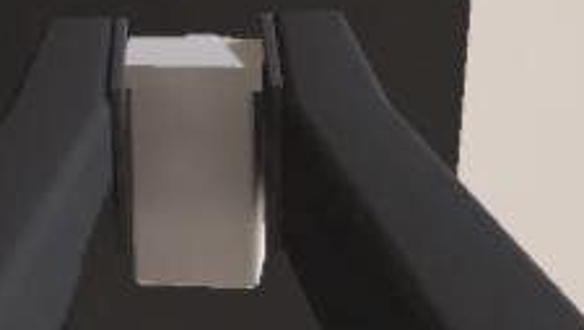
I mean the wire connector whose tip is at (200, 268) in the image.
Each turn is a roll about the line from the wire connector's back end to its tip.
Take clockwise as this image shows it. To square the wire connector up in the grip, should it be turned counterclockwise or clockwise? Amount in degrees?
8° counterclockwise
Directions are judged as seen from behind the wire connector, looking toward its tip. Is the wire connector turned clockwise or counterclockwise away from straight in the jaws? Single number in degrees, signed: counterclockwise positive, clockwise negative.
-8
